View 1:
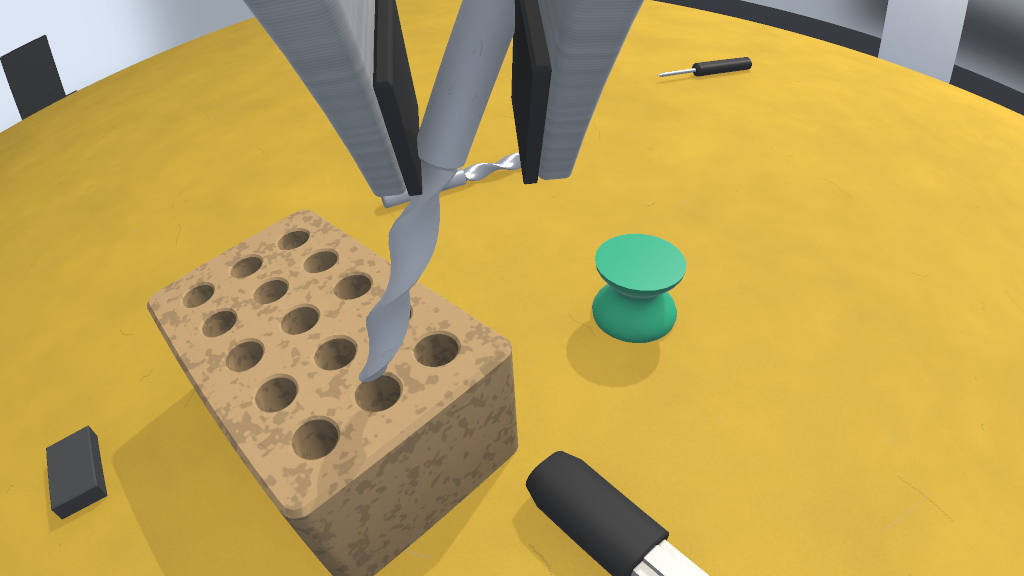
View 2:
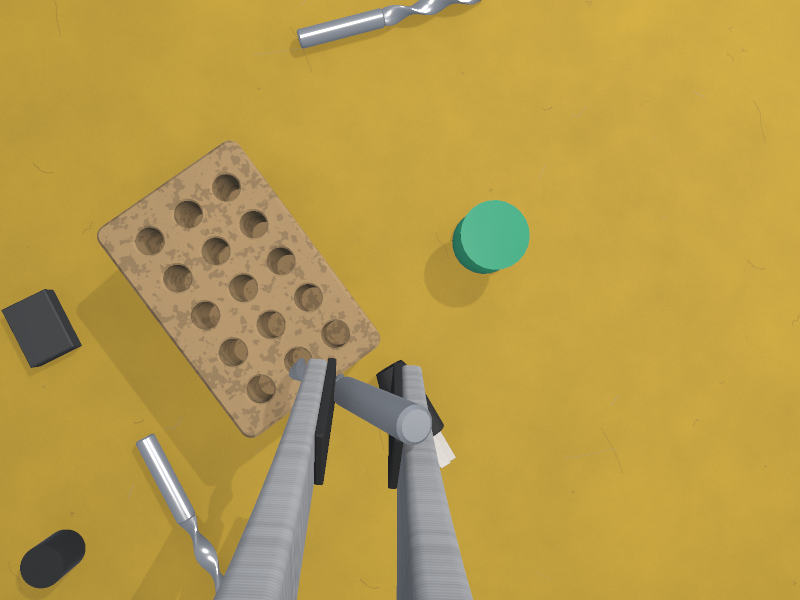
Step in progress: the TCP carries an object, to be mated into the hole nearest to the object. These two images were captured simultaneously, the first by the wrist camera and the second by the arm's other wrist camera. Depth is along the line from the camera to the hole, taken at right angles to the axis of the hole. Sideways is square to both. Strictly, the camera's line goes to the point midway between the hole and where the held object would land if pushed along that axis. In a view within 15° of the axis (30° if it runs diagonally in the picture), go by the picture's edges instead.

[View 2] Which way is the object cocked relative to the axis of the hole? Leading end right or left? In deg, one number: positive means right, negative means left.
-22.9
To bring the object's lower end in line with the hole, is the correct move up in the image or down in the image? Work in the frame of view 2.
up
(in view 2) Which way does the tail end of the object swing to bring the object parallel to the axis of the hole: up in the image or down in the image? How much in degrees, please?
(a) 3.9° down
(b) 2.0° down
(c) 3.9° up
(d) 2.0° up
d
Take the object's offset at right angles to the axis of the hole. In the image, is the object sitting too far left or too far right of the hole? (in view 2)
Right
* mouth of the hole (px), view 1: x=376, y=391
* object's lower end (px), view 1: x=373, y=371
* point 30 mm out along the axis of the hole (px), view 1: x=344, y=292
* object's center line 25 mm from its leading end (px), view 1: x=398, y=285
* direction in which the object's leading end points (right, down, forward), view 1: [-0.34, 0.74, 0.58]
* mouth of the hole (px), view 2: x=297, y=361
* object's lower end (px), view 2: x=297, y=367
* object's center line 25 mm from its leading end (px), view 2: x=316, y=377
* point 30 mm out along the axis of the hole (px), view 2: x=284, y=370
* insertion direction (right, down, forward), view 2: [-0.06, 0.03, 1.00]
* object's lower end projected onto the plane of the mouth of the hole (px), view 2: x=300, y=365
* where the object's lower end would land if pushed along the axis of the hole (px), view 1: x=381, y=395
